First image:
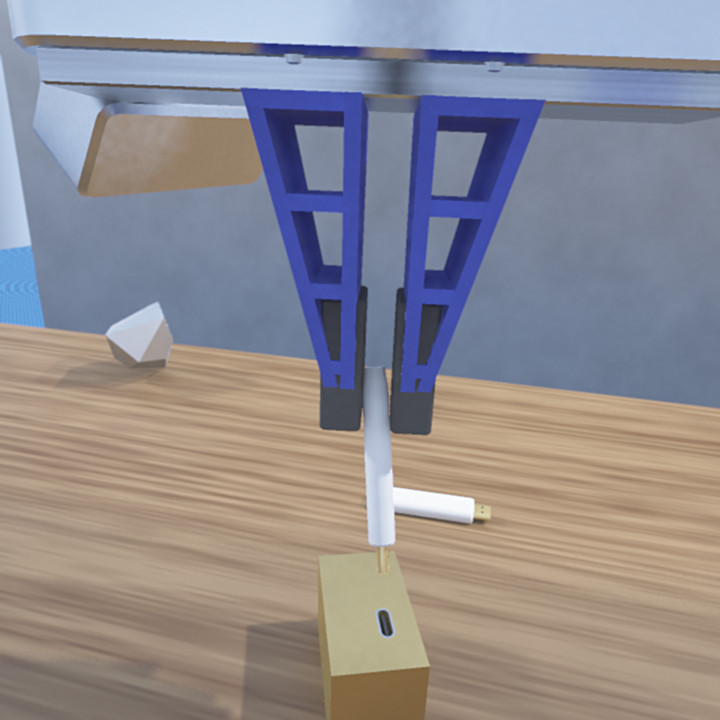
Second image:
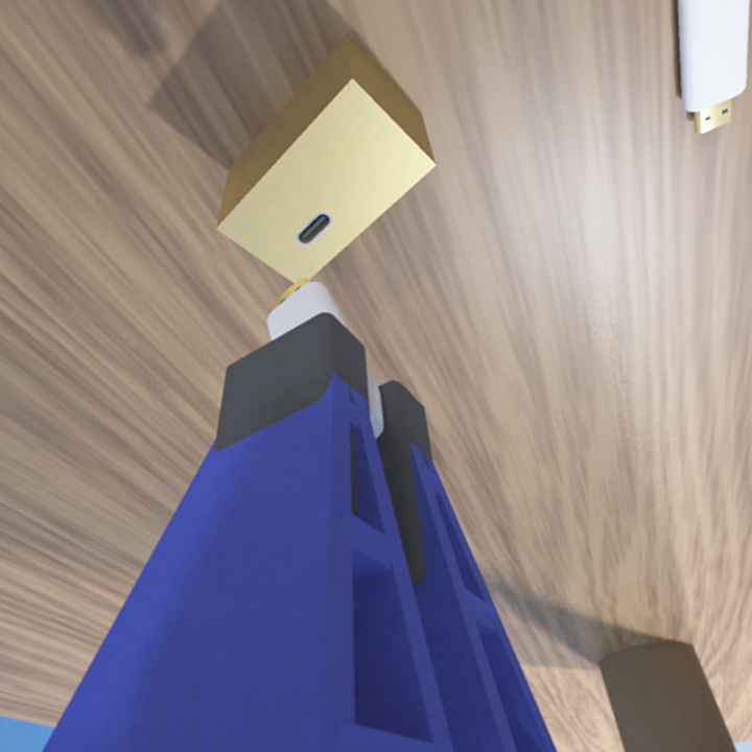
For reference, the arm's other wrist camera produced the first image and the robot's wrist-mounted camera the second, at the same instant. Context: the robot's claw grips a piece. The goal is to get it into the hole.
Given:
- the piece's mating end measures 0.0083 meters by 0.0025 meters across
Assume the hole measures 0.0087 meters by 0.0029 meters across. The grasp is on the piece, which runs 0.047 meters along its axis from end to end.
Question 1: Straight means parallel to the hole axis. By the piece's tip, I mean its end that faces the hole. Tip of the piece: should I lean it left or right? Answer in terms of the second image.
Right.
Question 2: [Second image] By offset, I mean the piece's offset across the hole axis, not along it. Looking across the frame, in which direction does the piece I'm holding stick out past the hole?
To the left.
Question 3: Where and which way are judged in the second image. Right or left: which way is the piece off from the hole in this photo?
It's off to the left.
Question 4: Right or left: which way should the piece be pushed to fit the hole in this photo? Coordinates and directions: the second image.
It should be pushed to the right.
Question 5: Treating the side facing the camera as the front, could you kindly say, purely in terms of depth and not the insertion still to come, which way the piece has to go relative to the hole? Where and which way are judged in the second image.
Toward the front
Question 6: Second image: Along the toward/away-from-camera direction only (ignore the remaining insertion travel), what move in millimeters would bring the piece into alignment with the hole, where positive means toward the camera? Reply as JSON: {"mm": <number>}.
{"mm": 1.5}
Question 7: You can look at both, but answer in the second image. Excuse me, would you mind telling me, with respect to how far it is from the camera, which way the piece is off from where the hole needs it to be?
Too far from the camera
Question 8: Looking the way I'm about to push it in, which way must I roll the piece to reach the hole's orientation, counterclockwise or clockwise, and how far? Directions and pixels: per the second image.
Counterclockwise, 10.8°.
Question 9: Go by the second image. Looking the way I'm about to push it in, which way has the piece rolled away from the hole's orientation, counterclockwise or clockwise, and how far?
Clockwise, 10.8°.
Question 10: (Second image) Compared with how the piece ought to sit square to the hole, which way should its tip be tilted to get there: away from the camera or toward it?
Toward it
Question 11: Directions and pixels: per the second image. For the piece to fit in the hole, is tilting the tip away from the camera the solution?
No
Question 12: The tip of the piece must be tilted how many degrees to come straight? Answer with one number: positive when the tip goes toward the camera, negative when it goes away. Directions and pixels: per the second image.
+16.1°
